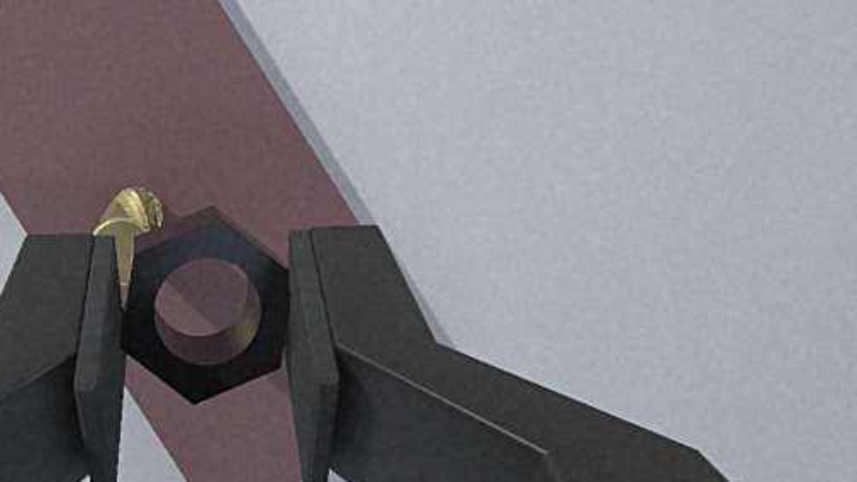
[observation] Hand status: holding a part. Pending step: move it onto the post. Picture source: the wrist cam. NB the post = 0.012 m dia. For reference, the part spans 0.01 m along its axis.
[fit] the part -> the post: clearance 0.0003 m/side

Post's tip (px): (121, 252)
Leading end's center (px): (200, 288)
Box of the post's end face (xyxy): [88, 219, 154, 285]

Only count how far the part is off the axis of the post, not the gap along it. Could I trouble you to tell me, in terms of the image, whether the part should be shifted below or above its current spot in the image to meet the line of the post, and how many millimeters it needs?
Below, 3.0 mm

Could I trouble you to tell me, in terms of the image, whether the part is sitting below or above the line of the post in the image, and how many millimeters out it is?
Above, 3.0 mm
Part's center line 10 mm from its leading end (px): (207, 310)
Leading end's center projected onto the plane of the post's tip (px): (198, 234)

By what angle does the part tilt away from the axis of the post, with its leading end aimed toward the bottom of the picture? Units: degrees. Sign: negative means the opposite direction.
2
